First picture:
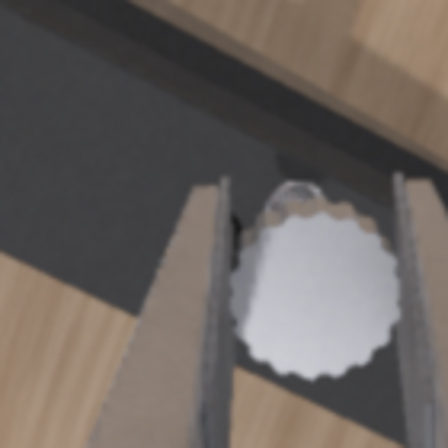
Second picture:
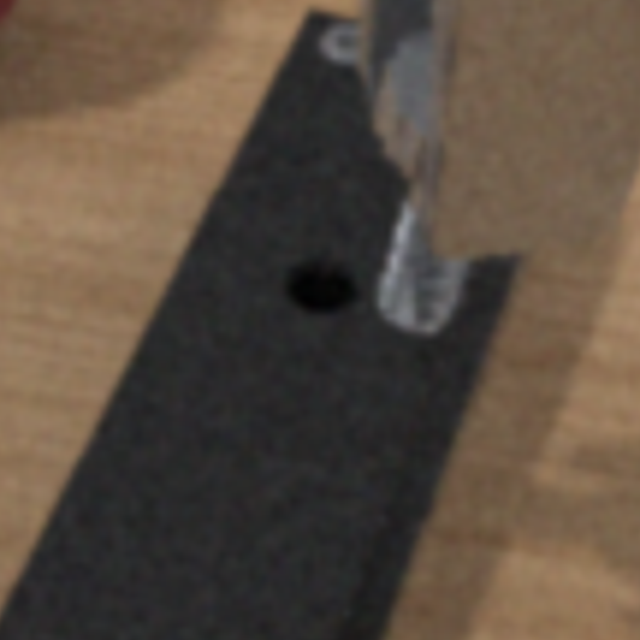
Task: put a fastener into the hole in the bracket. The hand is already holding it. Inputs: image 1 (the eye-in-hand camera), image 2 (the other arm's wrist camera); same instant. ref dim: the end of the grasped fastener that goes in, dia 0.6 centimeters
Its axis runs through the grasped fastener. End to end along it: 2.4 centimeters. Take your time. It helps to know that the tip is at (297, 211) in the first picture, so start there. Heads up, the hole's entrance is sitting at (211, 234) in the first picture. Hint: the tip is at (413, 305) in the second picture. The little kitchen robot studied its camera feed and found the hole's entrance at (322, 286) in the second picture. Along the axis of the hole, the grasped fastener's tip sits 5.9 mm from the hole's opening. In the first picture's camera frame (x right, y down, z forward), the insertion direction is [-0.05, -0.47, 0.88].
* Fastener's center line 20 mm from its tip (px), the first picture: (312, 282)
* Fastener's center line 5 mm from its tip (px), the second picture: (427, 262)
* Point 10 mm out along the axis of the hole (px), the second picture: (329, 199)
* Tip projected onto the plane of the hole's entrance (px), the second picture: (407, 355)
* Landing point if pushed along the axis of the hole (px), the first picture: (297, 185)
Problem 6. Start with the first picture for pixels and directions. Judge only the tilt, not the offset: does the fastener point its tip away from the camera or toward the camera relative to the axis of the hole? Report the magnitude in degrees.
Away, 7 deg
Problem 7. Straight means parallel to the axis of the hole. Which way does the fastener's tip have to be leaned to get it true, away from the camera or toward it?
Toward
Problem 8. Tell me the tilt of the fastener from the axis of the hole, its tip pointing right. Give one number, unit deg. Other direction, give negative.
-3
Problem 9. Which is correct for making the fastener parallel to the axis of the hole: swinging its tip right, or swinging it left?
Right
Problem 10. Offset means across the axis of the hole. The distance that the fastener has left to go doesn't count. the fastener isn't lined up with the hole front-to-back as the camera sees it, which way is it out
forward, toward the camera
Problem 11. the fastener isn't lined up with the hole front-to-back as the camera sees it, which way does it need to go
back, away from the camera
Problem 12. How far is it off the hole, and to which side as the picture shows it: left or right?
8.2 mm to the right
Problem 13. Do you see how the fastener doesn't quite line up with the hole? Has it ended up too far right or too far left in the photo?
It's ended up too far right.
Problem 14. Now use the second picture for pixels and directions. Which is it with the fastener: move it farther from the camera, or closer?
Move it farther from the camera, 6.6 mm.
